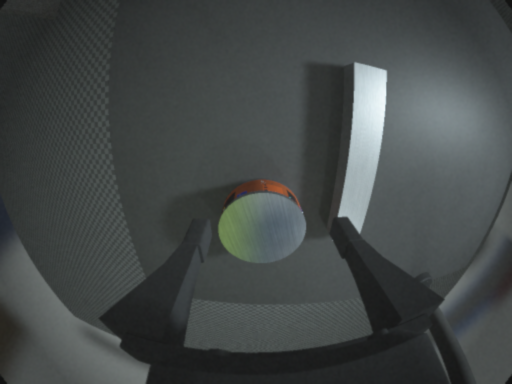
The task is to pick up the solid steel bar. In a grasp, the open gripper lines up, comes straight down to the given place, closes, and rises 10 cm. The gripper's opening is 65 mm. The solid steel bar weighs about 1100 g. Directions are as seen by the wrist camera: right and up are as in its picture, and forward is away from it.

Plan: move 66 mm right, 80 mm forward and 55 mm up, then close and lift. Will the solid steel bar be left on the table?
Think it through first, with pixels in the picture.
Open fingertips: [300, 154] and [359, 157]
Their height above the table: 7 mm
Way in: a finger hits the solid steel bar at [374, 156].
Answer: Yes.

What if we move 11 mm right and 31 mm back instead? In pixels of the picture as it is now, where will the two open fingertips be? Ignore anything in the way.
[221, 242] and [378, 235]

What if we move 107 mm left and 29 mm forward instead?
[101, 214] and [164, 217]
